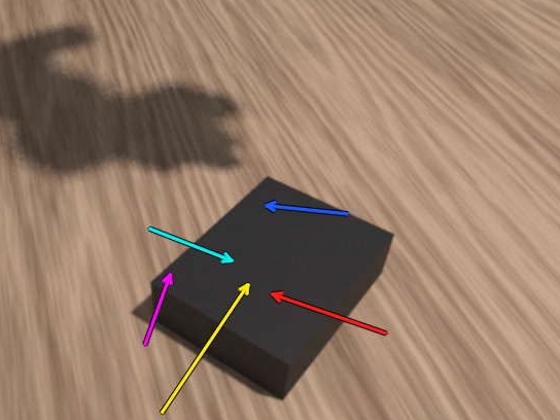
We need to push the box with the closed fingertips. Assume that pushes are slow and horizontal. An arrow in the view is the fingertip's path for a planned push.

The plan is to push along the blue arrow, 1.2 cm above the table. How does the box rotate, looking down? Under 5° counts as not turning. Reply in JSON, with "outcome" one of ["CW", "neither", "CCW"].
{"outcome": "CCW"}
